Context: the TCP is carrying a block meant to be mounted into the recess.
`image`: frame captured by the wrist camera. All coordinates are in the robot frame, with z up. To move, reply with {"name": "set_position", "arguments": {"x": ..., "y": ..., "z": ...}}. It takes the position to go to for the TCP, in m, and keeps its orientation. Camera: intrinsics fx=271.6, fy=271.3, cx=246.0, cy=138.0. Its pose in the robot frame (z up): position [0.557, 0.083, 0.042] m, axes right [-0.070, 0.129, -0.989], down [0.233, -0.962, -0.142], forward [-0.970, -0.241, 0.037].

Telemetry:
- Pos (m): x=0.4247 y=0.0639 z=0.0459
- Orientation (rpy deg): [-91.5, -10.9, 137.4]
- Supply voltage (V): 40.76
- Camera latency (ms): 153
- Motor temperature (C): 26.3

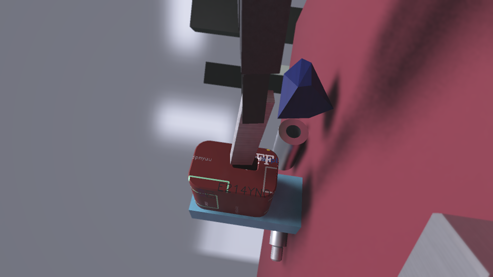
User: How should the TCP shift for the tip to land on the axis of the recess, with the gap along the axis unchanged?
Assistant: {"name": "set_position", "arguments": {"x": 0.4227, "y": 0.0657, "z": 0.0428}}
